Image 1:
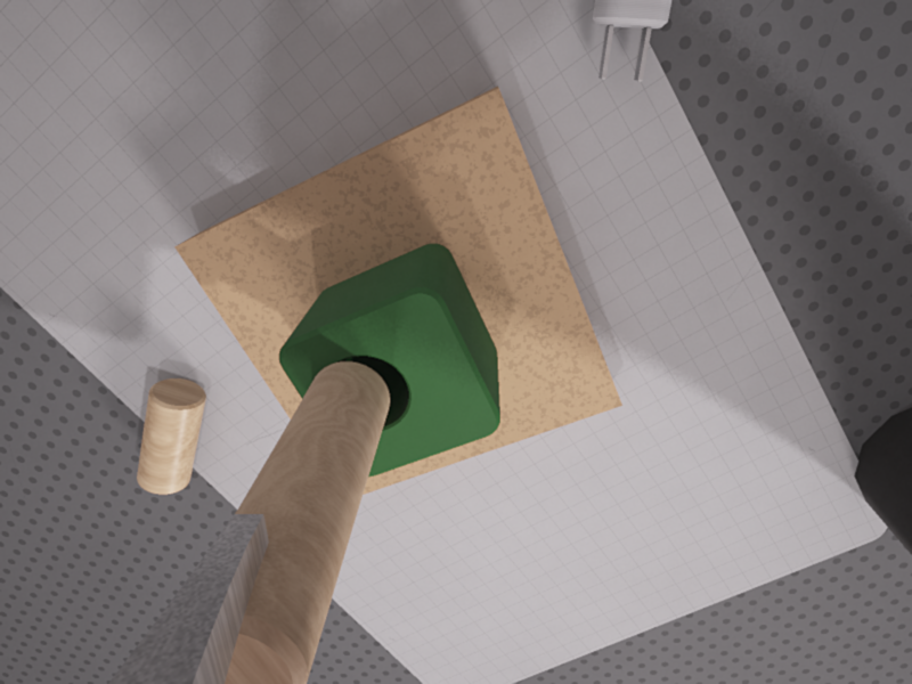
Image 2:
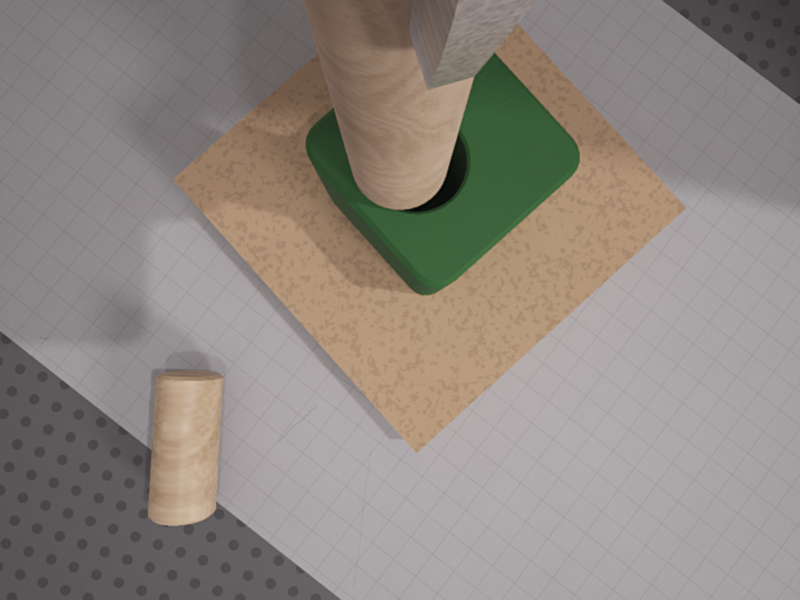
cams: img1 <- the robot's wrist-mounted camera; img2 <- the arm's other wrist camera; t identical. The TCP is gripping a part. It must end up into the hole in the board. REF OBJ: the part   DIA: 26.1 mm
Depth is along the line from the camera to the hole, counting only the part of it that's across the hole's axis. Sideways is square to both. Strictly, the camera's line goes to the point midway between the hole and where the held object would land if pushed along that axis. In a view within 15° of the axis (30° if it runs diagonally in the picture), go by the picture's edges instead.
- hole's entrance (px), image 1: (366, 394)
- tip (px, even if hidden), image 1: (351, 394)
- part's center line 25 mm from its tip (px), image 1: (333, 436)
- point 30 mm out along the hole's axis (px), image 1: (347, 448)
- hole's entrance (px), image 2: (416, 160)
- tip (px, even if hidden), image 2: (399, 164)
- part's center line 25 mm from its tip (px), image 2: (399, 127)
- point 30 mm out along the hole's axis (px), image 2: (422, 117)
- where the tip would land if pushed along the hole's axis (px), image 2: (399, 165)
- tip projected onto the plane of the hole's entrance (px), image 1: (351, 393)
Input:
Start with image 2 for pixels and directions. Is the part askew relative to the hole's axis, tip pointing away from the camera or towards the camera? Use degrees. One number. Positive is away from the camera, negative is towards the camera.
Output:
-2
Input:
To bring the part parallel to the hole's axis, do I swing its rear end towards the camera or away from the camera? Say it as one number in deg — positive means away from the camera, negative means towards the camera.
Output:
-2
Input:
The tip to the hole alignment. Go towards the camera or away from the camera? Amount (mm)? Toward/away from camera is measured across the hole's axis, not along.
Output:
1.7 mm away
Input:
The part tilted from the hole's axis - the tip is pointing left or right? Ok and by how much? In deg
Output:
1° right
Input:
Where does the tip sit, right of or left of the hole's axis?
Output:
left
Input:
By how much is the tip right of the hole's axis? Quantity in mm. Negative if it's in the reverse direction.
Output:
-4.7
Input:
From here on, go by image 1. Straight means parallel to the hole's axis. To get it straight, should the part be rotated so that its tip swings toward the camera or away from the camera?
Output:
Toward the camera
